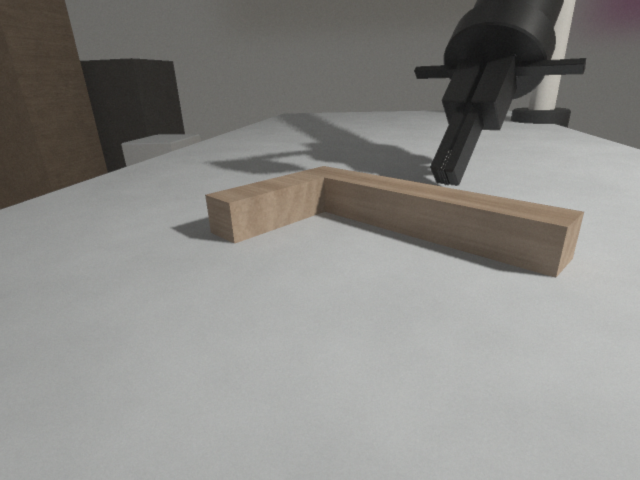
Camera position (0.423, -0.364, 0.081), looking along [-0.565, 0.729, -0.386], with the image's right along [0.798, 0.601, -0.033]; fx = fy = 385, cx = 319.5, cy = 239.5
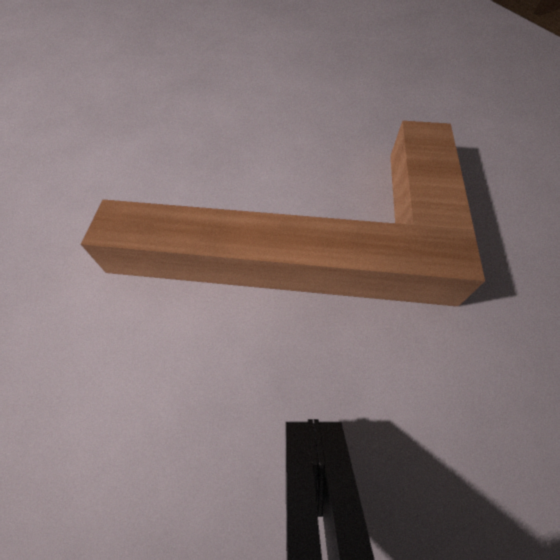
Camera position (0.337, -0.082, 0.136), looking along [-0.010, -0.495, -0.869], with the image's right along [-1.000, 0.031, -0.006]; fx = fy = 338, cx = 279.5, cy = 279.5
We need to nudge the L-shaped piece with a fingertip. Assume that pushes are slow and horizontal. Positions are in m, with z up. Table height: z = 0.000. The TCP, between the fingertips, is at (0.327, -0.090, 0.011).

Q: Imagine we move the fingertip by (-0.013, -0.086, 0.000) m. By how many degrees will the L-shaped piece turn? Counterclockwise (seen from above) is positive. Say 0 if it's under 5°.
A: 0

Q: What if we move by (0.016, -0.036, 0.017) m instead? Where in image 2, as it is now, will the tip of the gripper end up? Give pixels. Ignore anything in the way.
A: (260, 324)

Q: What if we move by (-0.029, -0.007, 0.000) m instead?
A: (395, 418)
